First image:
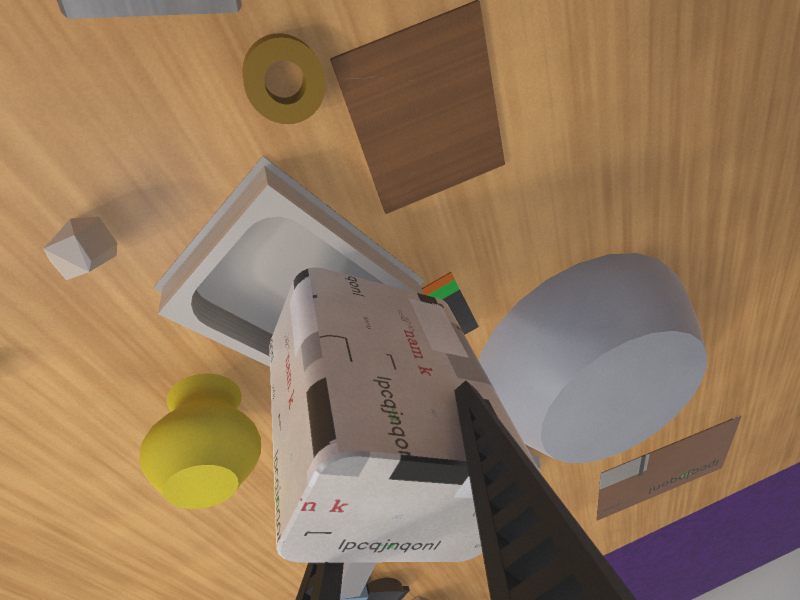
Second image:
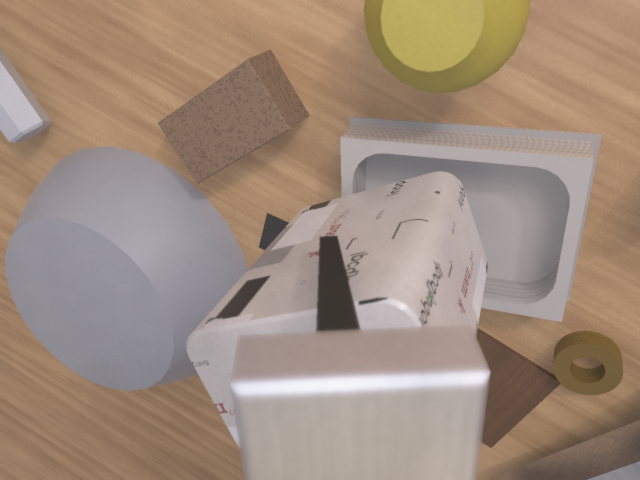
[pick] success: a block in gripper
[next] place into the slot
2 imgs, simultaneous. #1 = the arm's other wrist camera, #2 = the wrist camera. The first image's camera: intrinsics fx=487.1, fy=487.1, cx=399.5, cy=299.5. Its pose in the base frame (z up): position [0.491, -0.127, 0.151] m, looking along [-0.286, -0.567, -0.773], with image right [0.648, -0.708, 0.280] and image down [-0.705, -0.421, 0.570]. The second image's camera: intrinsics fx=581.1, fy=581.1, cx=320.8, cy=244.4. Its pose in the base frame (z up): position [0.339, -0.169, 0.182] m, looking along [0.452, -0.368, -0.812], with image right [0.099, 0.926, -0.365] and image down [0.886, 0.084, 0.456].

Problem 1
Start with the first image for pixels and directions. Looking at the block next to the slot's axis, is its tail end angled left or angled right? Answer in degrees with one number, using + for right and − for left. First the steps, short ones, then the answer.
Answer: Leading end at (361, 328)
50 mm back along its center line: (393, 439)
If it were straight, that would be at (401, 440)
The difference has a component of 7.8 px left
At about 3.68 px/mm, that's 7.8 / 3.68 = 2.1 mm
Its tail end leans asin(2.1 / 50) = 2° that way, so its leading end points right
=> -2
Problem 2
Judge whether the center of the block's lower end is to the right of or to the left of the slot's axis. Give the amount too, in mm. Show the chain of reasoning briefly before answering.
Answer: Leading end at (361, 328), slot at (306, 308)
Gap along the axis ≈ 3.4 mm
Pushed straight in, it lands at (359, 322)
Its miss has a component of 47.4 px right
Scale that way ≈ 2.9 px/mm
Offset = 47.4 / 2.9 = 16.3 mm
=> 16.3 mm right
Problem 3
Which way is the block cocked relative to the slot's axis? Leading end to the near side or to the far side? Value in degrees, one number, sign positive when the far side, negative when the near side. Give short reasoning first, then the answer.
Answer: If it were straight, the block would be seen about 41° from end-on
It's seen about 39° from end-on
Its tail end leans 41 - 39 = 2° to the near side, so its leading end points to the far side
=> 2
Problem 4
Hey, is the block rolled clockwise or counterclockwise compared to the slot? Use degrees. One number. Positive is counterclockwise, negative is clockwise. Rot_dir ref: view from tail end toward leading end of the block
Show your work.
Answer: Across its leading end, its midline runs from (283, 311) to (429, 342)
Matched to the slot, that would run from (298, 287) to (414, 361)
So it's rolled about 21° counterclockwise
=> 21
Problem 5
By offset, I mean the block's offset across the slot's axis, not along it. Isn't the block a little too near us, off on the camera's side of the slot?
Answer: No
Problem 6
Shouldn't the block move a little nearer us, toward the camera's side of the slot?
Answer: Yes
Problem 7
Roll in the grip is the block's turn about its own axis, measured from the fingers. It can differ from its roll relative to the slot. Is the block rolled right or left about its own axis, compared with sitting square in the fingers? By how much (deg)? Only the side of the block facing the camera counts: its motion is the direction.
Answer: 21° left
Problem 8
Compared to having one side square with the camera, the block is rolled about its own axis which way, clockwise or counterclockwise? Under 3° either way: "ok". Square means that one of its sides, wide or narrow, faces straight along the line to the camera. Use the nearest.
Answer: Clockwise
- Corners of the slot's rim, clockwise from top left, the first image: (270, 202), (416, 306), (332, 387), (176, 311)
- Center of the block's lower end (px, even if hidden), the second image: (388, 243)
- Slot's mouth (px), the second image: (451, 230)
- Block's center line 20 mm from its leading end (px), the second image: (372, 273)
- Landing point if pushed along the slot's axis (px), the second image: (390, 238)
